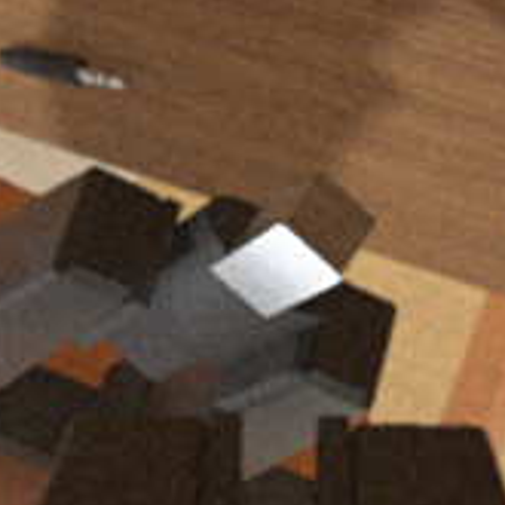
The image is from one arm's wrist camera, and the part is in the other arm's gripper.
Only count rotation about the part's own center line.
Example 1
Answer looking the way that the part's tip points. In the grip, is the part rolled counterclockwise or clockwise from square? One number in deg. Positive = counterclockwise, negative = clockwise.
18
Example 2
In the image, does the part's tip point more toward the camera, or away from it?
Toward
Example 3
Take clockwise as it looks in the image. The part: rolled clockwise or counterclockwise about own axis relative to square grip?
Clockwise
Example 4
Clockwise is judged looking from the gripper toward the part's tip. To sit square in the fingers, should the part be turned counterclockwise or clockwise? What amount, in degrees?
Clockwise, 18°
